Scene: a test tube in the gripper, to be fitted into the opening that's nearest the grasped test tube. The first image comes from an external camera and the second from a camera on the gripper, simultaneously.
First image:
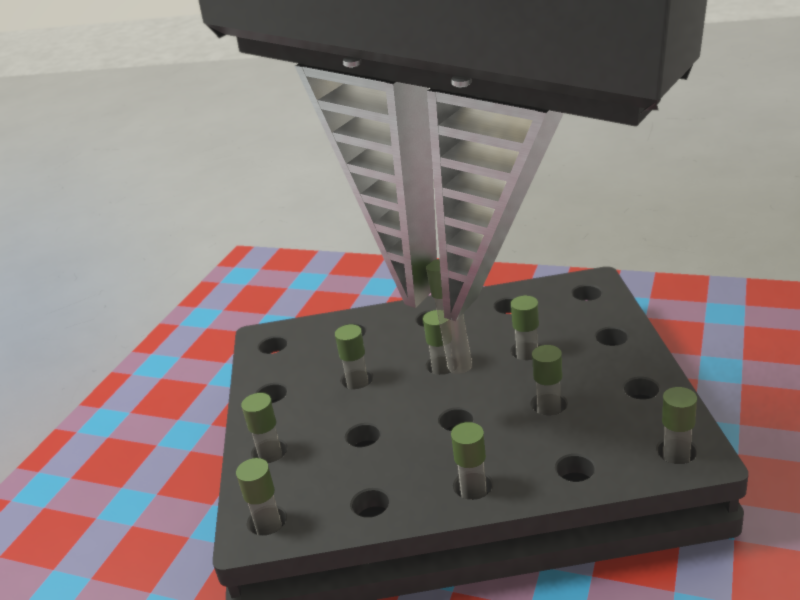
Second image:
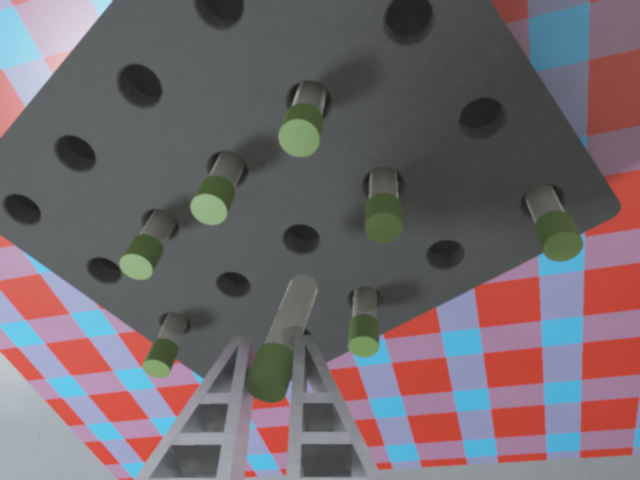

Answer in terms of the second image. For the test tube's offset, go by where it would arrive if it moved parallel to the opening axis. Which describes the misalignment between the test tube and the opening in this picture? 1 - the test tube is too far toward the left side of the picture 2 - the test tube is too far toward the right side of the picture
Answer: 2
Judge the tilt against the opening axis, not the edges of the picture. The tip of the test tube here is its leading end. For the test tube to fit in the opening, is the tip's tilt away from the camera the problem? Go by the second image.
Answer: Yes
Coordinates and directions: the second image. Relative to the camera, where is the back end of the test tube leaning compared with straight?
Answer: Toward the camera
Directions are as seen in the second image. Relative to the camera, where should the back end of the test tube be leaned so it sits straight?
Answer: Away from the camera
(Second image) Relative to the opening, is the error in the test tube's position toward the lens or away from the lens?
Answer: Toward the lens
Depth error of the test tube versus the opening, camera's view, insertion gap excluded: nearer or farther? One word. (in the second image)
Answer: nearer
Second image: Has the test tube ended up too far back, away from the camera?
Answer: No
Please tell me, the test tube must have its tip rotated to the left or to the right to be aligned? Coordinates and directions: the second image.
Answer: To the left.
